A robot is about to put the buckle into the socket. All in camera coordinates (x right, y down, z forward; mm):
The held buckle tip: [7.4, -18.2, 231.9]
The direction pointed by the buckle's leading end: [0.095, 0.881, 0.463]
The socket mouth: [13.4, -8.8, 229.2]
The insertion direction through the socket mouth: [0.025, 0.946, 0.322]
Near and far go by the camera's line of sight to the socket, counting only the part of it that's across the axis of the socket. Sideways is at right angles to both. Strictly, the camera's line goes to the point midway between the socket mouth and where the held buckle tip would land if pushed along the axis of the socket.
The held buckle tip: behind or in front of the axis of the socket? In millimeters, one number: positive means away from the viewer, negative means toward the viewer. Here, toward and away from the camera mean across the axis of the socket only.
+5

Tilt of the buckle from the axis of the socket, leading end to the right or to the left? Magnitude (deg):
4° right

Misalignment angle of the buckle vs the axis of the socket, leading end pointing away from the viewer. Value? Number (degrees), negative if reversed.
+9

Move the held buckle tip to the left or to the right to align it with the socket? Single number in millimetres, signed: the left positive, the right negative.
-6
